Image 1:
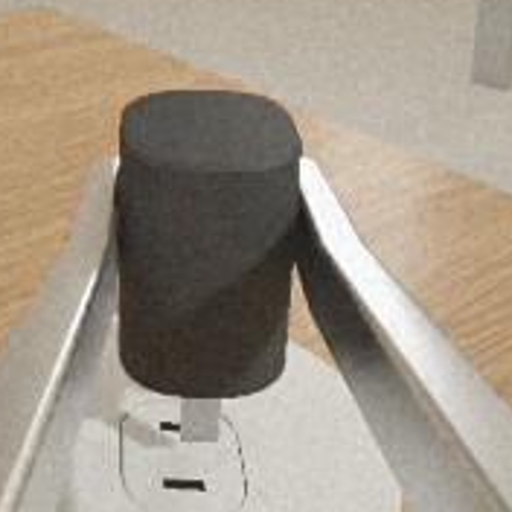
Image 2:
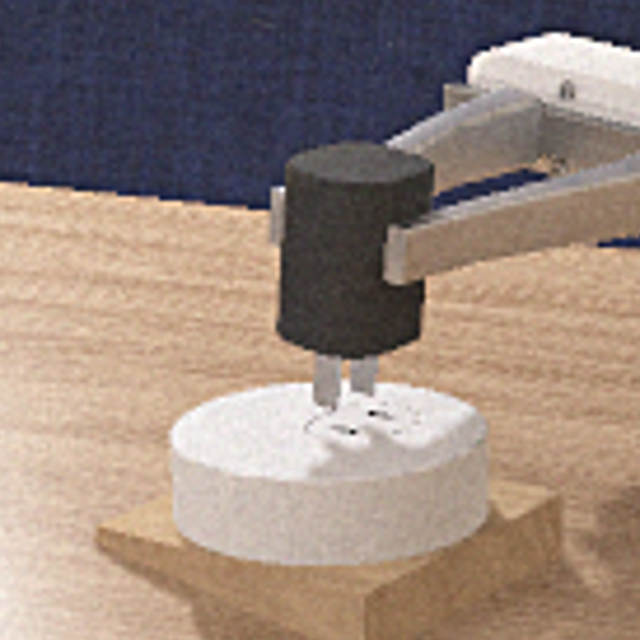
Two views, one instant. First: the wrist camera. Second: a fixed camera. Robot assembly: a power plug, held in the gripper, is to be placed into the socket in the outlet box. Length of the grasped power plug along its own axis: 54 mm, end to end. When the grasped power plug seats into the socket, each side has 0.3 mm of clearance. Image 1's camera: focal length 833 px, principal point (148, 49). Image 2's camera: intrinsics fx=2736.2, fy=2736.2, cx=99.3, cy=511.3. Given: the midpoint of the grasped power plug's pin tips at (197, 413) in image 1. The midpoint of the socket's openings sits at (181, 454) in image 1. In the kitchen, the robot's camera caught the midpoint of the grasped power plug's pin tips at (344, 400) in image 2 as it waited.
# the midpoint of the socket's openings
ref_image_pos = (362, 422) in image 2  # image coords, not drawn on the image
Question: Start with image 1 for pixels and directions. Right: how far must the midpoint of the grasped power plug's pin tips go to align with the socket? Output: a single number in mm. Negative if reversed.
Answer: -1
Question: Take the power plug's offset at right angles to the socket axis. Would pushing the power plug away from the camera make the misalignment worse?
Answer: Yes
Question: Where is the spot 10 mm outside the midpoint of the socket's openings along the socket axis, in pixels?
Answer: (189, 406)
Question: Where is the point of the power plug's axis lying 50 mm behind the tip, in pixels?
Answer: (207, 148)
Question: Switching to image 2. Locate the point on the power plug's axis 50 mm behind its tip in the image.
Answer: (359, 181)
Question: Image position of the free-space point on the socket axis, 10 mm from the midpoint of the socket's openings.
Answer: (361, 379)
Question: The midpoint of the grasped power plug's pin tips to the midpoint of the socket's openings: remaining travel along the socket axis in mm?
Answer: 6 mm
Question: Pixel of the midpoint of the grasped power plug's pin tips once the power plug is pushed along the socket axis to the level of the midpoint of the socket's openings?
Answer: (344, 425)
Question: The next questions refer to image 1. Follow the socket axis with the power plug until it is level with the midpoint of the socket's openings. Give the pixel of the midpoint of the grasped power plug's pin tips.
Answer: (192, 439)
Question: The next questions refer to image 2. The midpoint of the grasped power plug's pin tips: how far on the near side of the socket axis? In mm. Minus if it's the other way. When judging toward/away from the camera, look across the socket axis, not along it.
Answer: 2
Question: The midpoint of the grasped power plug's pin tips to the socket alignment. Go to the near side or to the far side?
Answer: far side
